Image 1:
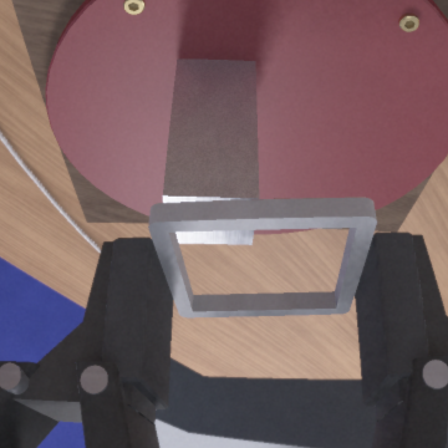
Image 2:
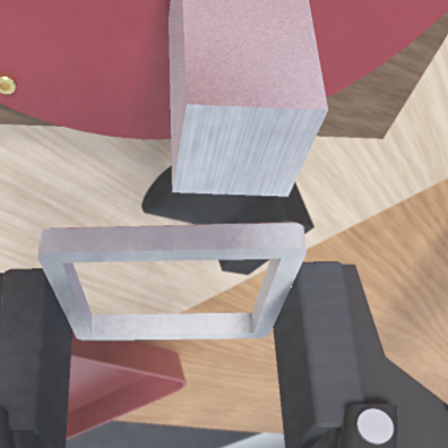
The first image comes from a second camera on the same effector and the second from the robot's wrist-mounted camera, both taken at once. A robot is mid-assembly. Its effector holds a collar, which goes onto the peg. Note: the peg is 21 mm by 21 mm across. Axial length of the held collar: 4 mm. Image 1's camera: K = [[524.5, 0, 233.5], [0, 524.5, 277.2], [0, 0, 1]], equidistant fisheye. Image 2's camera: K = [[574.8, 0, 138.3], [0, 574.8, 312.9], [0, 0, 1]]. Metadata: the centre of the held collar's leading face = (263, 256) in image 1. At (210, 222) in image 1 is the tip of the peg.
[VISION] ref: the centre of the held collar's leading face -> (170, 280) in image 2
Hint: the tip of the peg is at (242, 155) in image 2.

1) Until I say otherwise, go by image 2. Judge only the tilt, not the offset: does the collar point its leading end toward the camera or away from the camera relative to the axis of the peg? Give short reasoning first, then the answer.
Leading end at (170, 280)
10 mm back along its center line: (171, 334)
If it were straight, that would be at (171, 333)
The difference has a component of 1.4 px away from the camera
At about 2.38 px/mm, that's 1.4 / 2.38 = 0.6 mm
Its rear end leans asin(0.6 / 10) = 3° that way, so its leading end points toward the camera
Final answer: Toward
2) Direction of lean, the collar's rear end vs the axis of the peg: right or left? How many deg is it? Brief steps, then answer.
Leading end at (170, 280)
10 mm back along its center line: (171, 334)
If it were straight, that would be at (171, 333)
The difference has a component of 0.6 px left
At about 6.0 px/mm, that's 0.6 / 6.0 = 0.1 mm
Its rear end leans asin(0.1 / 10) = 1° that way, so its leading end points right
Final answer: Left, 1°
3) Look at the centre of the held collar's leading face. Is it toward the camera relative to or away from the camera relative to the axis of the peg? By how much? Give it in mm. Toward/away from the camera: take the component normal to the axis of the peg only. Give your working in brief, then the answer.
Image 2: leading end at (170, 280), peg at (242, 155)
Image 1: leading end at (263, 256), peg at (210, 222)
Let g be the gap along the axis, d the offset away from image 2's camera, and s the offset to the right in image 2
s ≈ -13.1 mm
In image 2 it looks 19.2 mm out along the axis: 0.77 g + 0.64 d + 0.05 s = 19.2
In image 1 it looks 6.4 mm out along the axis: 0.86 g - 0.51 d + 0.1 s = 6.4
Solving: g = 16.0 mm, d = 11.8 mm
Final answer: Away, 11.8 mm
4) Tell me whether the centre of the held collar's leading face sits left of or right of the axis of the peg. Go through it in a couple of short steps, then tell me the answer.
Leading end at (170, 280), peg at (242, 155)
Gap along the axis ≈ 16.0 mm
Pushed straight on, it lands at (169, 204)
Its miss has a component of 75.5 px left
Scale that way ≈ 5.78 px/mm
Offset = 75.5 / 5.78 = 13.1 mm
Final answer: Left
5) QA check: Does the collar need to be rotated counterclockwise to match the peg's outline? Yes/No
No
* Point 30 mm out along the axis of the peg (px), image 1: (206, 345)
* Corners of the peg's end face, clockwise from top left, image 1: (162, 196), (259, 198), (251, 244), (168, 242)
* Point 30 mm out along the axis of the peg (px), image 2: (257, 322)
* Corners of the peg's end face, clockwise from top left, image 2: (186, 104), (328, 110), (288, 196), (172, 192)
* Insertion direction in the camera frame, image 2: [0.01, -0.91, 0.42]
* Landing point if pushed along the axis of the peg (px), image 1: (261, 189)
